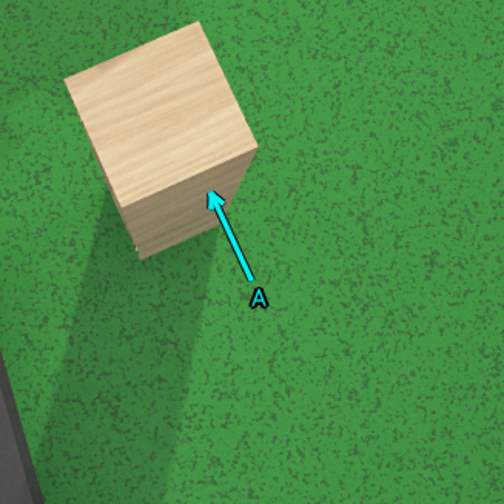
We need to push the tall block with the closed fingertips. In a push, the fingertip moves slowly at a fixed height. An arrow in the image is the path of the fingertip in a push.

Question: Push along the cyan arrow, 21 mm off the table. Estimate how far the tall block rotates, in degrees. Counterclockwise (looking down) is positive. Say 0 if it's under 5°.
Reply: 29
